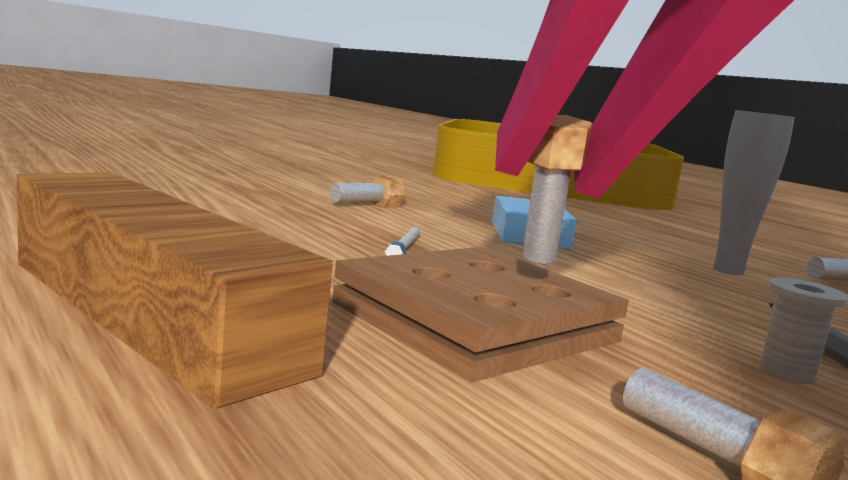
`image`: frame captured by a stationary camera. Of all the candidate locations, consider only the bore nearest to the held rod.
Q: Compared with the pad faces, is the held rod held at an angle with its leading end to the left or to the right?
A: right
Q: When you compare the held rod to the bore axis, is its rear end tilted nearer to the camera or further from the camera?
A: nearer
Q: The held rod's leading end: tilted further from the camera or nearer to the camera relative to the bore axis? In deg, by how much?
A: further, 10 degrees
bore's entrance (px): [551, 290]
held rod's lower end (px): [539, 256]
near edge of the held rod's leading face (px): [537, 262]
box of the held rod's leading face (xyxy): [522, 249, 556, 263]
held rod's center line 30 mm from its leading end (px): [555, 155]
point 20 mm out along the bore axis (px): [562, 224]
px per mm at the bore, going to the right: 3.5
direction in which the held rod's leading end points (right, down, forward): [-0.08, 0.92, 0.39]
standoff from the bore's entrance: 10.0 mm
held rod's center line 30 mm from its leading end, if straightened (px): [556, 152]
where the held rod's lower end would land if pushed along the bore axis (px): [533, 288]
